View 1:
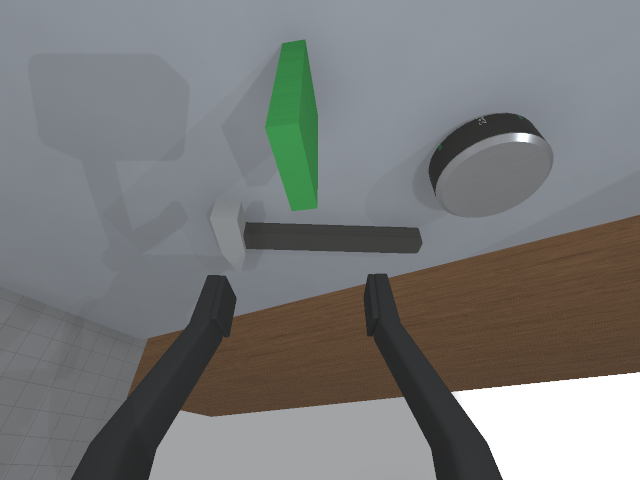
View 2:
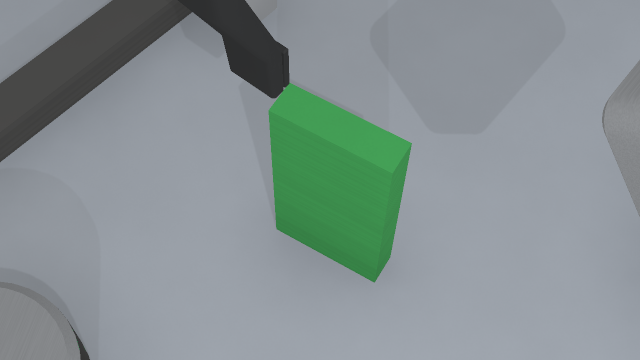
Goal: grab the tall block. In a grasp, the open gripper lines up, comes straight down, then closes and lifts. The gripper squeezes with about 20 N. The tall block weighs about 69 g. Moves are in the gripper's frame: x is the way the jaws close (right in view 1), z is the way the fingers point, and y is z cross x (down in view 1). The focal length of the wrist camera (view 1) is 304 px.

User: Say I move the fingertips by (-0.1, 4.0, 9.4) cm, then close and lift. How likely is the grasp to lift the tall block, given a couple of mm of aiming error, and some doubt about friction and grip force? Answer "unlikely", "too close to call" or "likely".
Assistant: unlikely

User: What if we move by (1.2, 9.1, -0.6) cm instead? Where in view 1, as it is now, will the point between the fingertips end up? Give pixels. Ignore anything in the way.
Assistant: (328, 369)

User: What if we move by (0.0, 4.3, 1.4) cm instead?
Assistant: (305, 303)

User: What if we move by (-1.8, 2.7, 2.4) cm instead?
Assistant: (268, 271)

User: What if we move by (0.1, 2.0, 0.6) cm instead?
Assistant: (304, 296)
